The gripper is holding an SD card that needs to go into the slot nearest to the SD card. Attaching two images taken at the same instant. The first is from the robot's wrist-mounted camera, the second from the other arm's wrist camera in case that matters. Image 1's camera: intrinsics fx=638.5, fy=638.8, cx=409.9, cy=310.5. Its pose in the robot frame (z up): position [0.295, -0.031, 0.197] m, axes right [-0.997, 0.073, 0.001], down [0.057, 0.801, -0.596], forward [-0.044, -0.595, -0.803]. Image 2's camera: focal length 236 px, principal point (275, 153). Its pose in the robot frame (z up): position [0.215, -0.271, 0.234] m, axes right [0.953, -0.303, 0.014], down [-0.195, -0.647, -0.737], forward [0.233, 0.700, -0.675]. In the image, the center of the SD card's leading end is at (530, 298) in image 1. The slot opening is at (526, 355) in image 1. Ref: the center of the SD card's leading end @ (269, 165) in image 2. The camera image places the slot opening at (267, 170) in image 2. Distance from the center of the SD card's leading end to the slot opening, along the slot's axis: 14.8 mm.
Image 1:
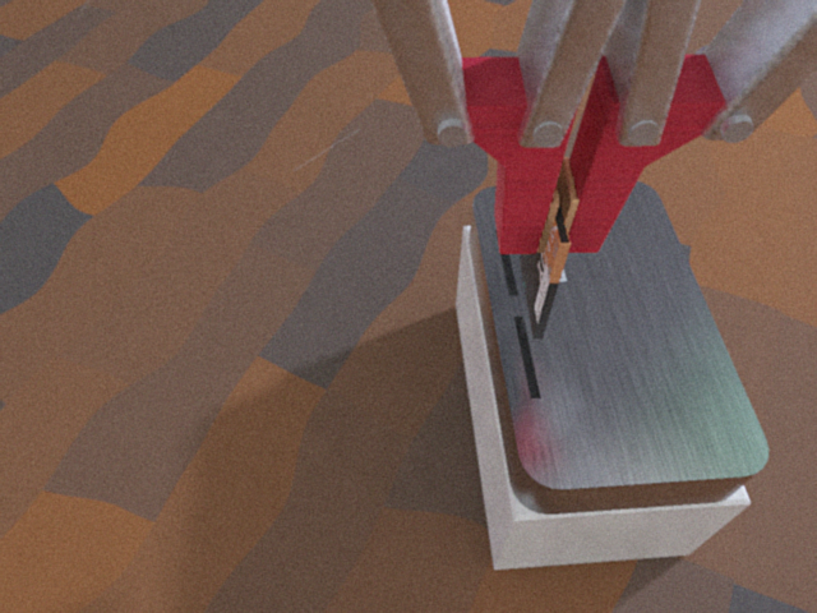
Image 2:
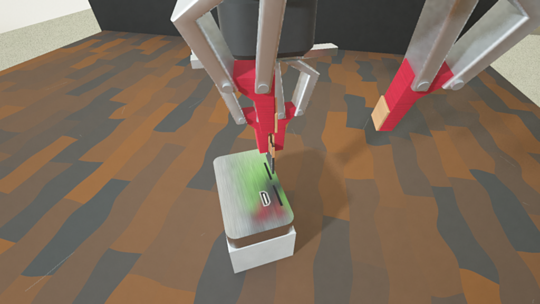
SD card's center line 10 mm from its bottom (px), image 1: (536, 270)
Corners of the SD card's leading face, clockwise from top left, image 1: (519, 260), (527, 259), (542, 339), (533, 339)
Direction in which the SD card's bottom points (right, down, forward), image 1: [0.00, 0.60, 0.80]
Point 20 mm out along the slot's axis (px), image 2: (267, 156)
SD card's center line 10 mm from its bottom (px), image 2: (269, 157)
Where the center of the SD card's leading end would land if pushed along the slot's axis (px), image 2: (270, 175)
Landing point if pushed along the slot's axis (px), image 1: (521, 333)
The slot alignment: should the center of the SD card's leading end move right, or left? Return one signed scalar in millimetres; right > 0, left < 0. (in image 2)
-2.0
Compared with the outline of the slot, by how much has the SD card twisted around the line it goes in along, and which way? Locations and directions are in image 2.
Clockwise, 2°.
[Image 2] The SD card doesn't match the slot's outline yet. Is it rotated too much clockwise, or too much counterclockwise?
It's rotated too much clockwise.
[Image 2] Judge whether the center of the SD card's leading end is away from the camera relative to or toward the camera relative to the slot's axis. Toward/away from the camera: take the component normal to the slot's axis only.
Toward
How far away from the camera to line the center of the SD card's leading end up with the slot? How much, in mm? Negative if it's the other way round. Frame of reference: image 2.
6.5
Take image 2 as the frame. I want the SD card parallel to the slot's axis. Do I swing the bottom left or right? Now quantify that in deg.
0 deg
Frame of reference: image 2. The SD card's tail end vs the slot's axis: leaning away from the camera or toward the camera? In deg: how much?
0 deg
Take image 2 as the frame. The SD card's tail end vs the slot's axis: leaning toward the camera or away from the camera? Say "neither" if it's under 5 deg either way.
neither
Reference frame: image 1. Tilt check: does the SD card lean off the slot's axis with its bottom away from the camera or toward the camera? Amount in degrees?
0 deg
